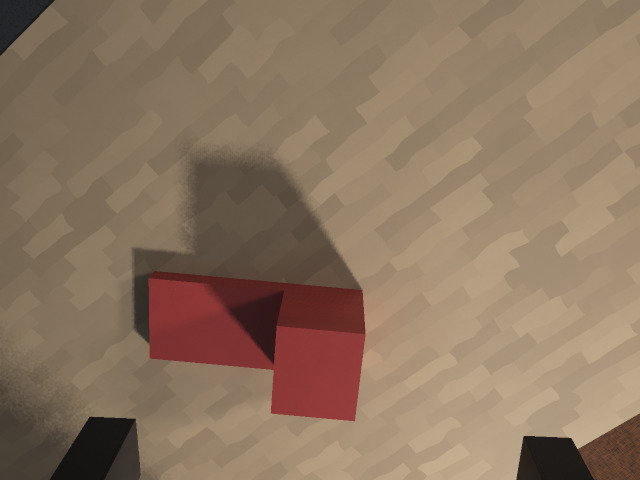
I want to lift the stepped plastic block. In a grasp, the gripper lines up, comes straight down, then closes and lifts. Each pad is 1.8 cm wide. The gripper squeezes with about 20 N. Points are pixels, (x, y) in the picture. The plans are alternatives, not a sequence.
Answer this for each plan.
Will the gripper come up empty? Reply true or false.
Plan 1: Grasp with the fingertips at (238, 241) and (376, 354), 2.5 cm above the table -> true
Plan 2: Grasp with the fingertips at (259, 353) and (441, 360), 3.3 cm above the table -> false
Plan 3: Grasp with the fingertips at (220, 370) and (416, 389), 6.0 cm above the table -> true
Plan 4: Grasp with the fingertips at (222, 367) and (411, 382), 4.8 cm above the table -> false
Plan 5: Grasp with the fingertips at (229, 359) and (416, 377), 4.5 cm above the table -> false
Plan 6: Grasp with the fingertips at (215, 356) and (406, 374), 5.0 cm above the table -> false
